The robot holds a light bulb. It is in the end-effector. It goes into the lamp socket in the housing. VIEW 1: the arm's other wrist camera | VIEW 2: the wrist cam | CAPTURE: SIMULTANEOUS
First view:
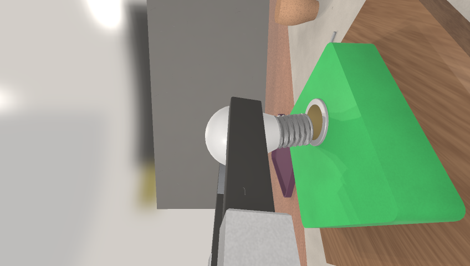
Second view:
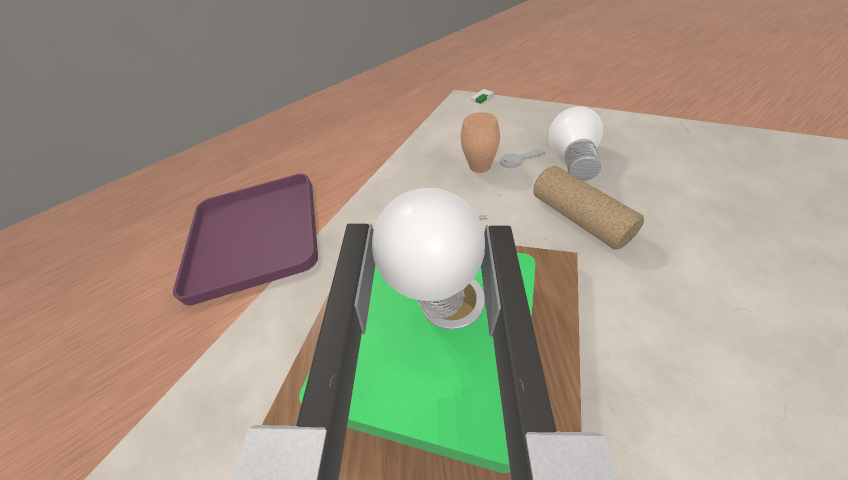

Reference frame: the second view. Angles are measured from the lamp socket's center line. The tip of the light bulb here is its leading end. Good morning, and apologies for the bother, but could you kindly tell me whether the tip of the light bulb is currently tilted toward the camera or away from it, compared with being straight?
Away
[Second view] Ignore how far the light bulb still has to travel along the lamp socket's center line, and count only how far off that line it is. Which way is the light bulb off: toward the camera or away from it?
Toward the camera, 1 mm.
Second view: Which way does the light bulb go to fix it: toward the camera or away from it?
Away from the camera, 1 mm.
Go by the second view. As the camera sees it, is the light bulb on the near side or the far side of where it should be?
the near side
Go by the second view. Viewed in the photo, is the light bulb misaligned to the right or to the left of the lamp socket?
Left
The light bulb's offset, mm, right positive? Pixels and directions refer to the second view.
-6 mm
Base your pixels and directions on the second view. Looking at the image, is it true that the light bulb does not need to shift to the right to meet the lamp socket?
No
